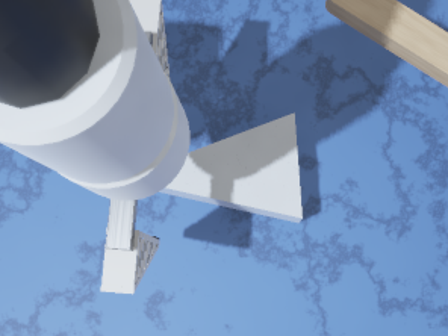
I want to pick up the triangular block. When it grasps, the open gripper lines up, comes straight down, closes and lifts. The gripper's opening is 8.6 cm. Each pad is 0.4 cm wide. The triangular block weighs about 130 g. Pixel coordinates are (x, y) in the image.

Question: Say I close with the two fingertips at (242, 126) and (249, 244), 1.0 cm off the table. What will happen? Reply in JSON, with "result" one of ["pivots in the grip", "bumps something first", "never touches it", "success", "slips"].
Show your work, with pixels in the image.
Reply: Way in: clear.
The fingers overlap it by 2.2 cm from their tips.
Width at the pads: 5.1 cm
Once gripped, the pads press on it about 15° from head-on.
Weight: about 130 g
Center of mass: (240, 174), 0.4 cm horizontally from the middle of where it's gripped
The pads can hold that.
Answer: {"result": "success"}
